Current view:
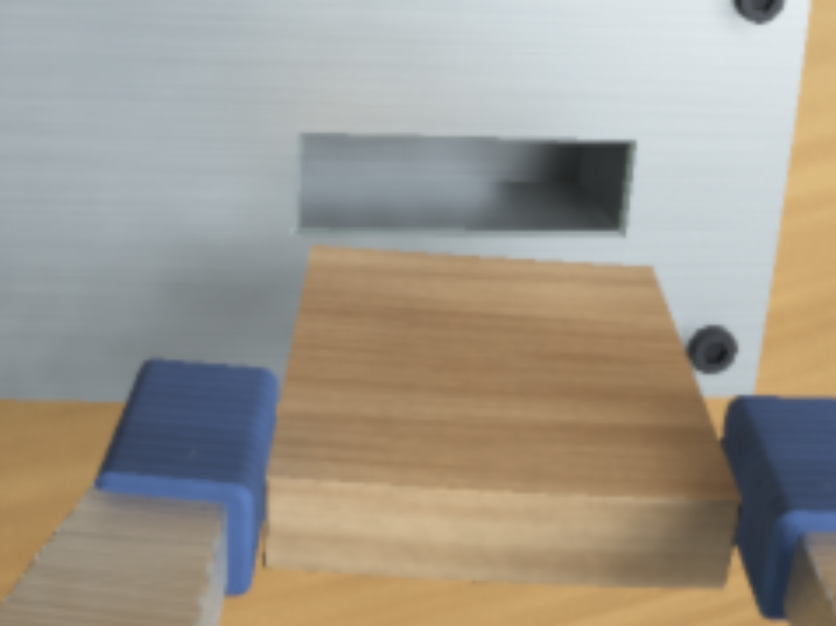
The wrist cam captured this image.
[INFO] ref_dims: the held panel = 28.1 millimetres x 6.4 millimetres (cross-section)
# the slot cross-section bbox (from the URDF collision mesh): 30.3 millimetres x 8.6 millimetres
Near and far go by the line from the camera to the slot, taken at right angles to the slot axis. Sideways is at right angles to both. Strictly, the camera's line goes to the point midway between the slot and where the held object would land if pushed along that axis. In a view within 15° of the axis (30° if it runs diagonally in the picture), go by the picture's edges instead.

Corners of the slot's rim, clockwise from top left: (303, 138), (630, 145), (620, 232), (298, 229)
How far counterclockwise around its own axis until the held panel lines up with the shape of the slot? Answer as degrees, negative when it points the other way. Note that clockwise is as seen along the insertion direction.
0.0
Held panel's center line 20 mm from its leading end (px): (489, 399)
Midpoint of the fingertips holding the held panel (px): (500, 432)
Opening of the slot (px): (467, 187)
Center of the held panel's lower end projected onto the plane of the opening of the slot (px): (448, 231)
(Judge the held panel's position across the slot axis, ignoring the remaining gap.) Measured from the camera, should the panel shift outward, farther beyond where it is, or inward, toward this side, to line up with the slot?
Inward
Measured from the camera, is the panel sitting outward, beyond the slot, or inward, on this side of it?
Outward
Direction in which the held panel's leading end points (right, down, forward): [-0.02, -0.26, 0.97]
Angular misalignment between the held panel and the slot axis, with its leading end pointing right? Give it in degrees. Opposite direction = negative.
8.2
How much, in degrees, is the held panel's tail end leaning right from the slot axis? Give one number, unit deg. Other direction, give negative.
-8.2
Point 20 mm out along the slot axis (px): (514, 267)
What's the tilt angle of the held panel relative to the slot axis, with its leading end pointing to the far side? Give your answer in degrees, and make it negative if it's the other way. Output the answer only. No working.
4.4
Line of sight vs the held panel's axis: 22.6°
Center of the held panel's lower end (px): (479, 291)
